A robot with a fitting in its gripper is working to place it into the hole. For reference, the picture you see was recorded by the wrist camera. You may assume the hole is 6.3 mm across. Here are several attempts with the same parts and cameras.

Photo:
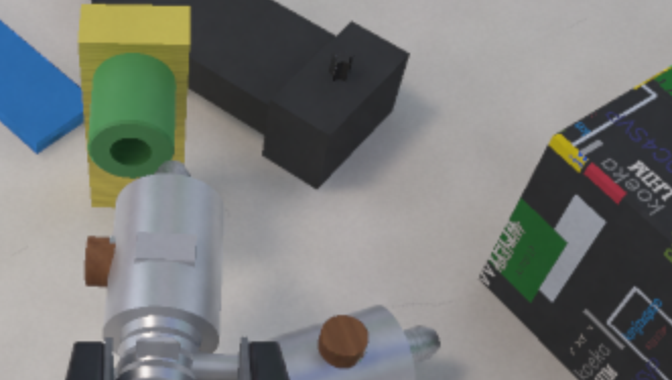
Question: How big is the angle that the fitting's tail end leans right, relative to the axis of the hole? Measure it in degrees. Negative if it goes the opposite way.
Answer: -2
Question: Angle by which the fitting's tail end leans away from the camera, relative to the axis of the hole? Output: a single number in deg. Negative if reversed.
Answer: -1
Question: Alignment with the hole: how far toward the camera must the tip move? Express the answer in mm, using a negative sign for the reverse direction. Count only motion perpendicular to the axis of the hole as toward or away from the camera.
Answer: 0.3
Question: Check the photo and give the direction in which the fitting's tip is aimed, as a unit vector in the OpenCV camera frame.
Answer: [0.07, -0.87, 0.48]

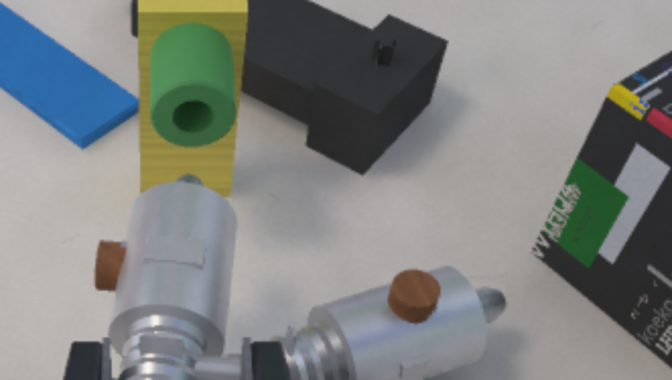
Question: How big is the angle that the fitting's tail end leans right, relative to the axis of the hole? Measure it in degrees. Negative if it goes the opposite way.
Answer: -7
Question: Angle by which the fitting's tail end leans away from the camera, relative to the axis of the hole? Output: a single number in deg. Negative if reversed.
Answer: 0
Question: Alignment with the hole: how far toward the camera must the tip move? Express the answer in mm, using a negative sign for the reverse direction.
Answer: 5.7
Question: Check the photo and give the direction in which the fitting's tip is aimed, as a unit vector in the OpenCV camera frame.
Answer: [0.13, -0.83, 0.55]

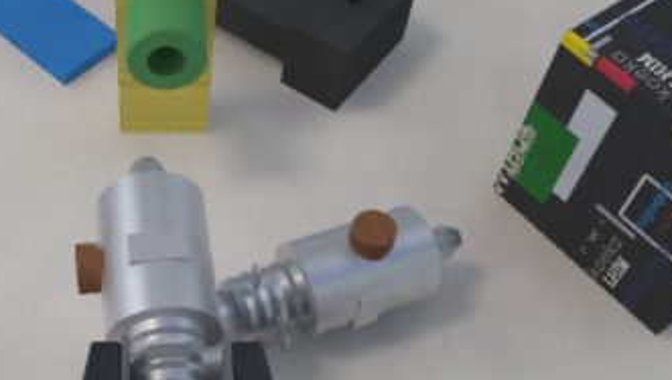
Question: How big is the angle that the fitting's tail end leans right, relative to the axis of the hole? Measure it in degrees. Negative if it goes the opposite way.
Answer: 5
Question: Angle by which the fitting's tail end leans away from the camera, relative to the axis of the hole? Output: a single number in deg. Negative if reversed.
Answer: 1
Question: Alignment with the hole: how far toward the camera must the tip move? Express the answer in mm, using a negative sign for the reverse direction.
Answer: -0.1
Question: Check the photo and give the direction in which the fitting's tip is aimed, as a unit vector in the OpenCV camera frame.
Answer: [-0.09, -0.89, 0.46]

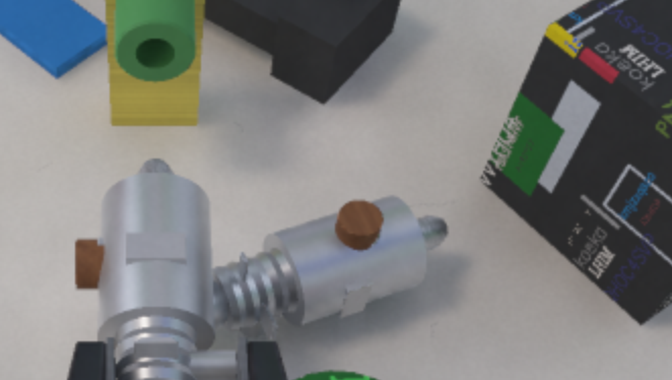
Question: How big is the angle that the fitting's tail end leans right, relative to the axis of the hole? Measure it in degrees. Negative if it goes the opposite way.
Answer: 0
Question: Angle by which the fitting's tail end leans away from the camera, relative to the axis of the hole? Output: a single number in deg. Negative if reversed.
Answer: 0
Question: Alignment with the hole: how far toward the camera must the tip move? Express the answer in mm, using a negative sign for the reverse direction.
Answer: 0.0
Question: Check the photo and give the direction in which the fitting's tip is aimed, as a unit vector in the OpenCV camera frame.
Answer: [0.00, -0.88, 0.47]

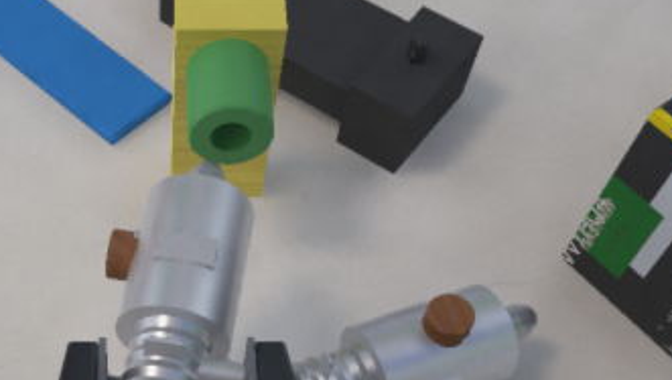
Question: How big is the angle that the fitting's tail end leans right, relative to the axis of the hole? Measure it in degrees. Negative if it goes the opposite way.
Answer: -11
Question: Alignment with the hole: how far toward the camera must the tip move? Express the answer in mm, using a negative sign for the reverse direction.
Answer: 0.3
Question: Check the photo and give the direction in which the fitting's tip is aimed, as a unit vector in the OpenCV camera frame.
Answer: [0.19, -0.87, 0.46]

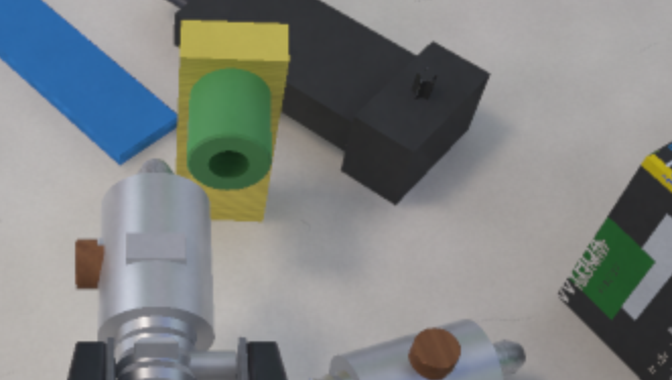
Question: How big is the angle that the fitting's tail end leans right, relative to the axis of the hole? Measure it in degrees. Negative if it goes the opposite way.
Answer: 3
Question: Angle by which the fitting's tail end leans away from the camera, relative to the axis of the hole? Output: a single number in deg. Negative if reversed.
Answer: 0
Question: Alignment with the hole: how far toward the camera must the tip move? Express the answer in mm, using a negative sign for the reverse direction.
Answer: -3.6
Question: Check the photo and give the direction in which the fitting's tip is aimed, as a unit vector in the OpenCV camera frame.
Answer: [0.00, -0.88, 0.47]

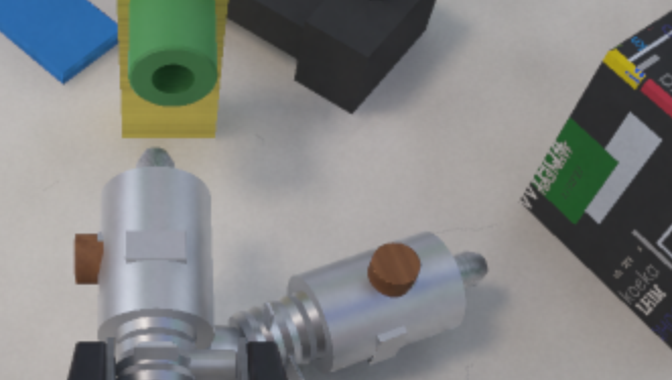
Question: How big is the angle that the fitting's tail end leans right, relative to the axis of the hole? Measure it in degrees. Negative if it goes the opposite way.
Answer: 0
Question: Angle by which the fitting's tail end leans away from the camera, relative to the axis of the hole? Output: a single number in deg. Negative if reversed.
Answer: 0
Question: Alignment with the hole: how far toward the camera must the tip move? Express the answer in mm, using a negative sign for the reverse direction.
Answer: 5.2
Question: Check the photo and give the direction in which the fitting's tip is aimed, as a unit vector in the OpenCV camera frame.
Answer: [0.00, -0.91, 0.41]

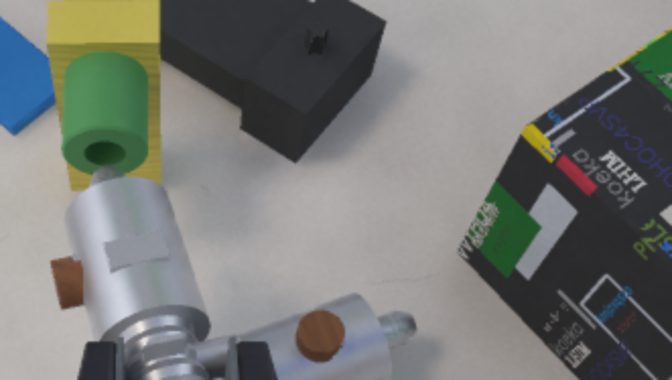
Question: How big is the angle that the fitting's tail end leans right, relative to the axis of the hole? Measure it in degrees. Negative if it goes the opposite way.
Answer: 14
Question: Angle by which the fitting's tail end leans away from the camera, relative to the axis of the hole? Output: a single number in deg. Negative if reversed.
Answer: -8
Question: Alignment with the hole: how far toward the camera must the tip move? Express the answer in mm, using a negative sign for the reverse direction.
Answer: -0.1
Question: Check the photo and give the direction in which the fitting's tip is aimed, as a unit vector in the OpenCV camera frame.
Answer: [-0.24, -0.85, 0.47]
